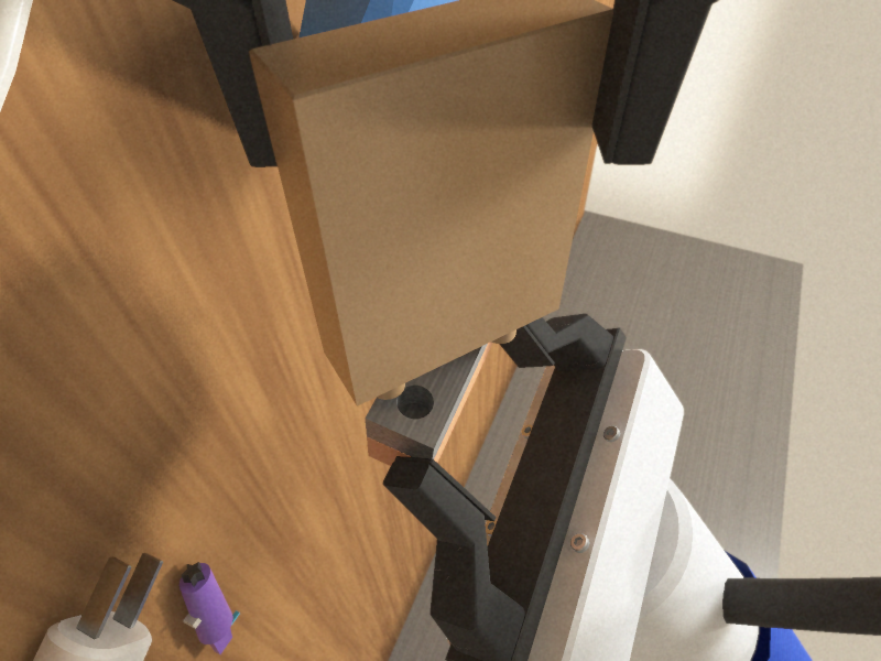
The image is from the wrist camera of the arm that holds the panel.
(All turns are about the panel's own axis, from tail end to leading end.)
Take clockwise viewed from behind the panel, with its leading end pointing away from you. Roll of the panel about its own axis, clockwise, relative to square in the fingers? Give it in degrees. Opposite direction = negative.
-31.7
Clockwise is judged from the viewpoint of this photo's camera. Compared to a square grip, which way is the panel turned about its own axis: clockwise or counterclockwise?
counterclockwise
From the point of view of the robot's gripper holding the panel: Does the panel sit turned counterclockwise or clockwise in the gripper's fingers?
counterclockwise
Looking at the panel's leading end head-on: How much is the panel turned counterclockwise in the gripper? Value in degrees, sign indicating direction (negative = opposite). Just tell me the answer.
-31.7
